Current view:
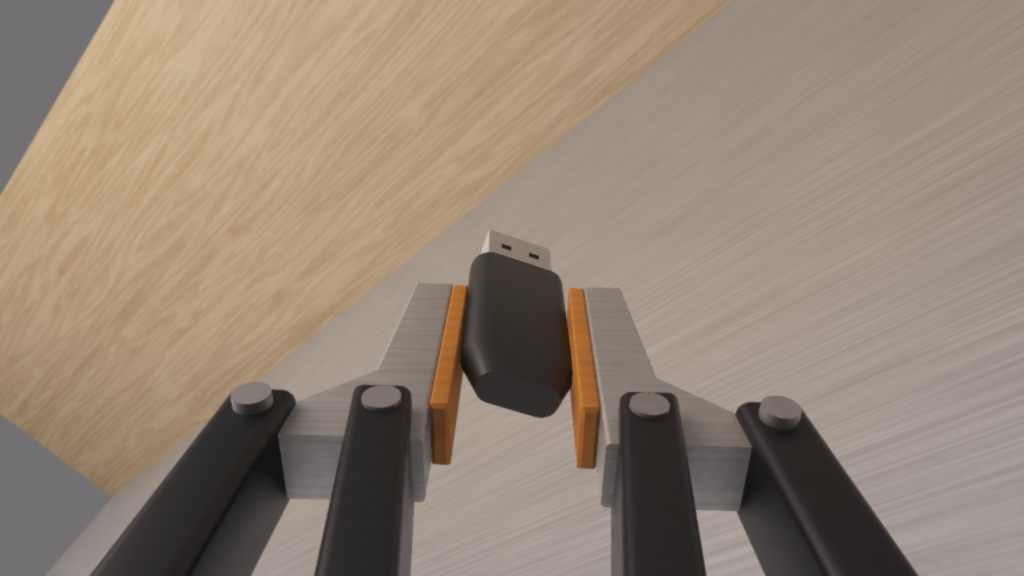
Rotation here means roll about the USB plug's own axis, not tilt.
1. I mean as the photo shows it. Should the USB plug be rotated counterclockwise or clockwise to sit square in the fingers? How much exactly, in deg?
counterclockwise, 19 degrees
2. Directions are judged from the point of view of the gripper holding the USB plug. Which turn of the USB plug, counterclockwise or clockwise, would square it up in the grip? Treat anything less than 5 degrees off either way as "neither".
counterclockwise
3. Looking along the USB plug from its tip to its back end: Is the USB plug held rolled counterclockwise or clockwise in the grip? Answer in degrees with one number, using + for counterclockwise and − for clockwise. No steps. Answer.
19
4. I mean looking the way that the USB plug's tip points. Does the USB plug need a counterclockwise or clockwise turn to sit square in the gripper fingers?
counterclockwise
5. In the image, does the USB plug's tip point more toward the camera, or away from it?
away
